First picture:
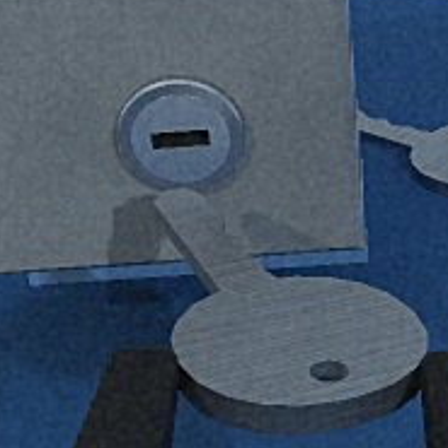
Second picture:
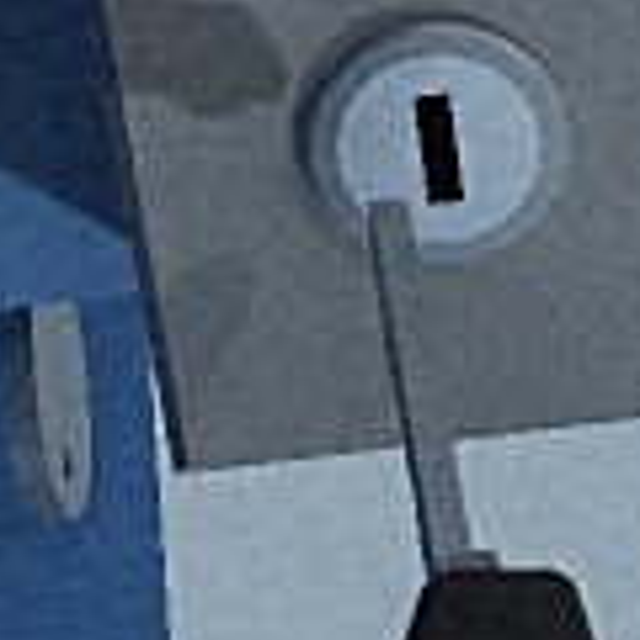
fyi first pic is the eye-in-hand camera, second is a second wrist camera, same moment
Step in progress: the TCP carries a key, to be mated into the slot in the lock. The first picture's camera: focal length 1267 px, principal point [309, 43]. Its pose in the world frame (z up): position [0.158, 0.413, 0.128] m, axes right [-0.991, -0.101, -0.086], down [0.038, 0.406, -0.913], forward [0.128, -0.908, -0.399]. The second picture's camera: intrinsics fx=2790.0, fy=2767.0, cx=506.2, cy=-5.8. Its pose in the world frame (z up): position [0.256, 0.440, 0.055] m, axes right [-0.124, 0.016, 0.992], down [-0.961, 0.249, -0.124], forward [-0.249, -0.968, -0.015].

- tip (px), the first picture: [175, 196]
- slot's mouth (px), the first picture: [180, 139]
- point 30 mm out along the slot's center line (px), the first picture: [155, 257]
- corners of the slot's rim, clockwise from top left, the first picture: [150, 133], [208, 129], [210, 144], [152, 149]
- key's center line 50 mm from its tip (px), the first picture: [322, 377]
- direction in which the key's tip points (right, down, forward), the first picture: [-0.39, -0.25, 0.89]
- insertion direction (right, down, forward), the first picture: [0.00, -0.40, 0.92]
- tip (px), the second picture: [384, 211]
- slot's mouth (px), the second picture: [438, 149]
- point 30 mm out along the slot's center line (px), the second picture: [441, 350]
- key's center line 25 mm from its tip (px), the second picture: [439, 520]
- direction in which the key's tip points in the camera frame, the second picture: [-0.16, -0.67, 0.72]
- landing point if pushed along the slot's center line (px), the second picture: [386, 153]
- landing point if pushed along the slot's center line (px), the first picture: [182, 161]
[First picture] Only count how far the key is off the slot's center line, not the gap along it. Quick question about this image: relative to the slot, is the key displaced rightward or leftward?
It's displaced rightward.
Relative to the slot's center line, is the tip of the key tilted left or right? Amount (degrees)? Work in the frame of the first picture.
left, 21 degrees
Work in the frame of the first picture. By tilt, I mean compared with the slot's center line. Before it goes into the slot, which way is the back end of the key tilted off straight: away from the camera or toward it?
The back end is tilted 13° toward the camera.
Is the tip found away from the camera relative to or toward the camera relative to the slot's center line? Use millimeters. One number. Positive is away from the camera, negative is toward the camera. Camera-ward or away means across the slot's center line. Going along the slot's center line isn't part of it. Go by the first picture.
3
